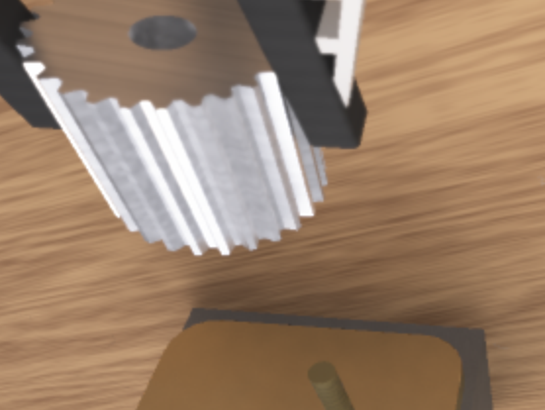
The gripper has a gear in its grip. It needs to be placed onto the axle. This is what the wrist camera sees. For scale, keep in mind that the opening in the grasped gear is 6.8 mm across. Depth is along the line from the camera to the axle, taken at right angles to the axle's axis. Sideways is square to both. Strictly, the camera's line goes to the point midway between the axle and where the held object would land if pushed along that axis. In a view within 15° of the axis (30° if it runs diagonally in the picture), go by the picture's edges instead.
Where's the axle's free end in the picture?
[321, 372]

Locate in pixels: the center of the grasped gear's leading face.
[223, 181]

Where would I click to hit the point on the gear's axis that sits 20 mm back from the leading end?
[167, 44]

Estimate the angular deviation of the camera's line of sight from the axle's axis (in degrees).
38°

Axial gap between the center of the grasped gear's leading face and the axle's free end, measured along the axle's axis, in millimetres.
45.1 mm

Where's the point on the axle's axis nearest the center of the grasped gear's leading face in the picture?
[231, 192]

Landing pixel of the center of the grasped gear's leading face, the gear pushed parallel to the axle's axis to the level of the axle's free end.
[315, 363]

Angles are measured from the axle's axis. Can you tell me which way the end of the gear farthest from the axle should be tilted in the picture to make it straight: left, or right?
Left

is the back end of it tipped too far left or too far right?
right

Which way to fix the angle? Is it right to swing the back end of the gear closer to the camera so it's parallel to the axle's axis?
No

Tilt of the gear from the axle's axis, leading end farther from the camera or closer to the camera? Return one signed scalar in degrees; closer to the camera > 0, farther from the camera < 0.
-3

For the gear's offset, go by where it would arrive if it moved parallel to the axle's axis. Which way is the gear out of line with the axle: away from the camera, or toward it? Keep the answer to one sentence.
It is out of line away from the camera.
